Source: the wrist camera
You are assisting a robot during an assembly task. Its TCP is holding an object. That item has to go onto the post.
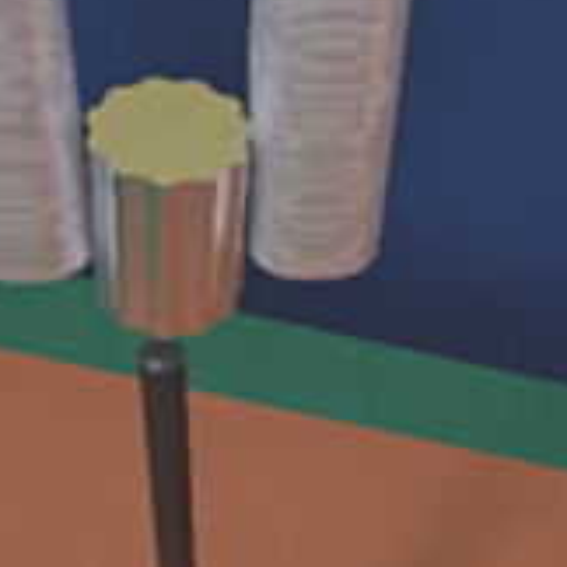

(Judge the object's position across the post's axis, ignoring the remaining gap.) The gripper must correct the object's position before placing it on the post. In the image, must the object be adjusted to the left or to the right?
To the left

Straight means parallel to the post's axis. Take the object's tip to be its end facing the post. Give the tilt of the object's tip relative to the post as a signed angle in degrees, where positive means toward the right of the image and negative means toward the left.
-3°

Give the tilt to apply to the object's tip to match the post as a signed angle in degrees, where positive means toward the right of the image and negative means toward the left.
+3°

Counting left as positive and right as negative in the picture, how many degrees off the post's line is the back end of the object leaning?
-3°

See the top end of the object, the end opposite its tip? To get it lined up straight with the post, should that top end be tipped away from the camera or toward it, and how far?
Away from the camera, 4 degrees.
